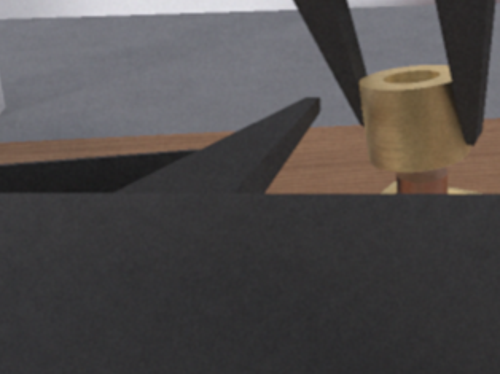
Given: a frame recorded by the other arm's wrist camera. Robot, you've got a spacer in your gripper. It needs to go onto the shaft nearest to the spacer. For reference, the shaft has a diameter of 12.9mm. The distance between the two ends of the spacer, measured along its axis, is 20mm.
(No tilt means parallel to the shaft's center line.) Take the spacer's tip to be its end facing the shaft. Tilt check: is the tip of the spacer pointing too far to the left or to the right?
right

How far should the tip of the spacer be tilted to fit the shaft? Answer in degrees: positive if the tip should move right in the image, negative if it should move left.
-4.4°

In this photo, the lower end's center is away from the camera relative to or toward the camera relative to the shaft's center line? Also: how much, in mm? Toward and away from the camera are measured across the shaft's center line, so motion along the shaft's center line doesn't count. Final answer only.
away, 0.2 mm

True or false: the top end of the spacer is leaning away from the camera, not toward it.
True

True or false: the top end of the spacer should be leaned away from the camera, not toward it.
False

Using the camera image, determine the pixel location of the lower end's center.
[419, 154]

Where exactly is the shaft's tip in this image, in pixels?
[421, 172]

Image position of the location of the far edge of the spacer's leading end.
[419, 138]

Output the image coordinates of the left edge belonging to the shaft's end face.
[395, 172]

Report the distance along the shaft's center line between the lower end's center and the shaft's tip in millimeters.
4.7 mm

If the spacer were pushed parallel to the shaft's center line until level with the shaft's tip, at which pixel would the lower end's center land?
[420, 171]

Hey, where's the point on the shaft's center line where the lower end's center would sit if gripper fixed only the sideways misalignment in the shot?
[421, 154]
